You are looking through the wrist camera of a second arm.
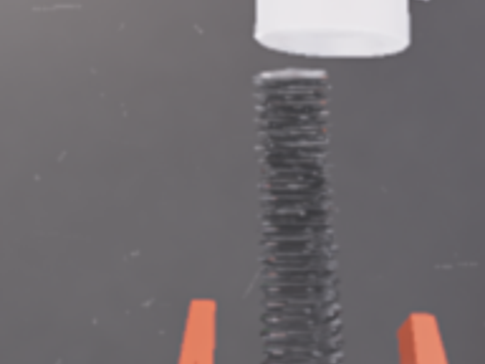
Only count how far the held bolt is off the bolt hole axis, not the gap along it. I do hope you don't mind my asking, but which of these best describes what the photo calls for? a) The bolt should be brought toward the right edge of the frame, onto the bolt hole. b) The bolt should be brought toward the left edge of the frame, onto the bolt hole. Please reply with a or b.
a

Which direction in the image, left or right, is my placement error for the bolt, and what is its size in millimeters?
Left, 6.3 mm

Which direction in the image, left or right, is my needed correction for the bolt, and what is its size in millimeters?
Right, 6.3 mm

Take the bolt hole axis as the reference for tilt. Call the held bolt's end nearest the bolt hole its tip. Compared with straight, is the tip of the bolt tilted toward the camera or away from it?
The tip is tilted 3° toward the camera.

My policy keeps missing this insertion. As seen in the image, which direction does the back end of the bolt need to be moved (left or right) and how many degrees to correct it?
Left, 4 degrees

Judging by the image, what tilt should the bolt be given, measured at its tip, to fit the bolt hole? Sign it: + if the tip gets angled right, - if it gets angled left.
4°
